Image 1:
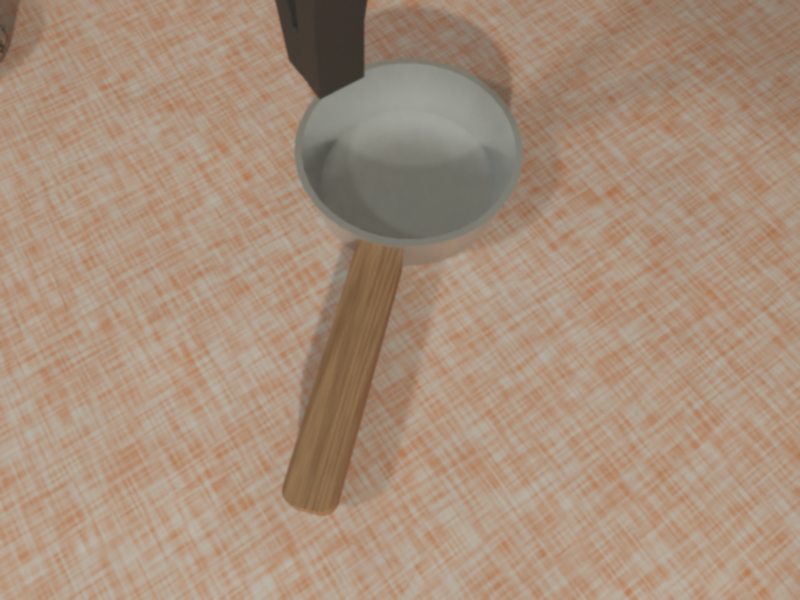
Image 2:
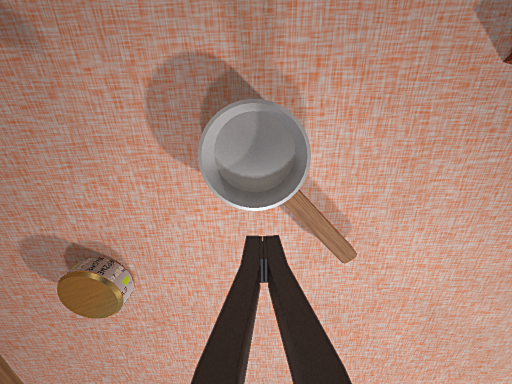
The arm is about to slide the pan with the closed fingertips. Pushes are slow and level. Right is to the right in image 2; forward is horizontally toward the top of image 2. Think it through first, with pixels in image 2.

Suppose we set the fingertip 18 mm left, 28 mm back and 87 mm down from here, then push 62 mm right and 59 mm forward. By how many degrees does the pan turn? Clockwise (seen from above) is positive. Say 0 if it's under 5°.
Center of mass: (262, 164)
Path: (244, 219) to (302, 169)
Looking along the push, its line passes 29 mm right of the center of mass.
Pushing on the right turns it counterclockwise.
Answer: -46
